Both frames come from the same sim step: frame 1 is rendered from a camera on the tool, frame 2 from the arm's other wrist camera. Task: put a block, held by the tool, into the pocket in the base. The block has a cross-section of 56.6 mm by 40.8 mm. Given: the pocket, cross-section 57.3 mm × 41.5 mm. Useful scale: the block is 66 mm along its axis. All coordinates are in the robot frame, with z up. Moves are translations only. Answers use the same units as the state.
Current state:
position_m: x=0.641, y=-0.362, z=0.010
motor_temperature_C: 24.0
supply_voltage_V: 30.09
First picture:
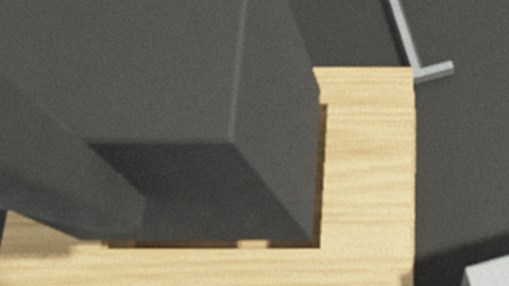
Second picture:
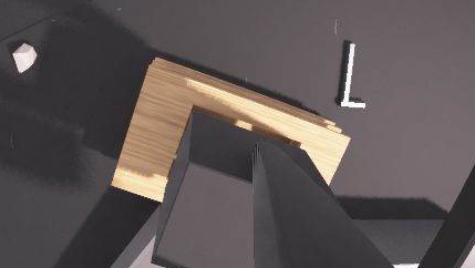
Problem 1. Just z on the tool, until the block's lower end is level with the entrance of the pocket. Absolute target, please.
x=0.641, y=-0.362, z=0.001
